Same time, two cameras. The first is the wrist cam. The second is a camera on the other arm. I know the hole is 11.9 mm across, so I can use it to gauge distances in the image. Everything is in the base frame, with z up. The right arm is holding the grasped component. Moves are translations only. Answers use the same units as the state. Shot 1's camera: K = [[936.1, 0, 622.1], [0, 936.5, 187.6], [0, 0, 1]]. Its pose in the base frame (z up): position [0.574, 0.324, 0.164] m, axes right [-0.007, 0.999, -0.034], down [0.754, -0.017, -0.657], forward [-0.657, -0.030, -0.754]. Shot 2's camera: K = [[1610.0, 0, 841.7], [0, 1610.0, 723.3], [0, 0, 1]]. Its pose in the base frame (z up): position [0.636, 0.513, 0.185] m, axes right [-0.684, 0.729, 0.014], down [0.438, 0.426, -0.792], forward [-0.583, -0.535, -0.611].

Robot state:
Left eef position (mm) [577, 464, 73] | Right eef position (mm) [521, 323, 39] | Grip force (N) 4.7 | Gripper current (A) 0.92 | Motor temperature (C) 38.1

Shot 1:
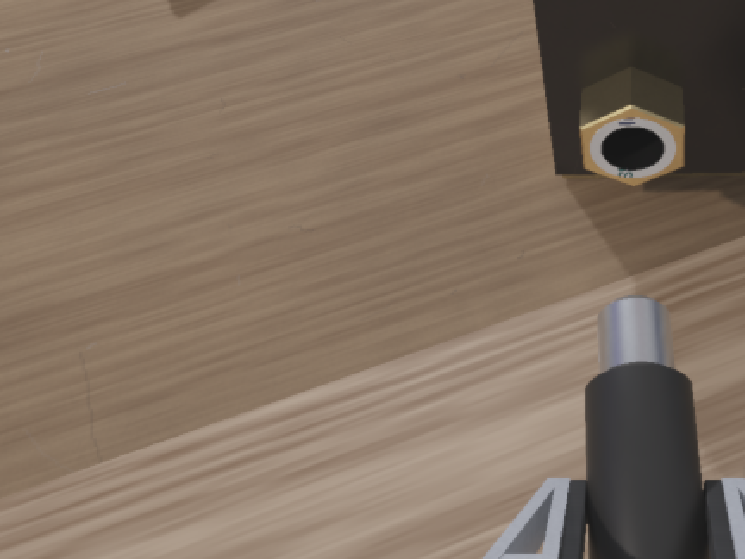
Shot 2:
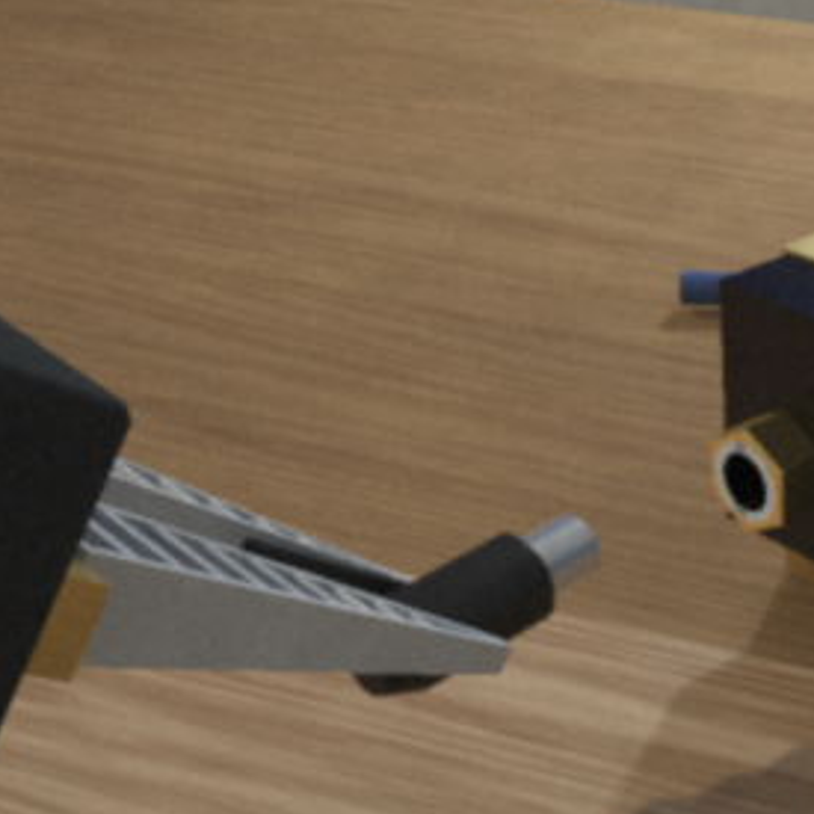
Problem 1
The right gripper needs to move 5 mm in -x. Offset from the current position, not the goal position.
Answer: [-5, 0, 0]
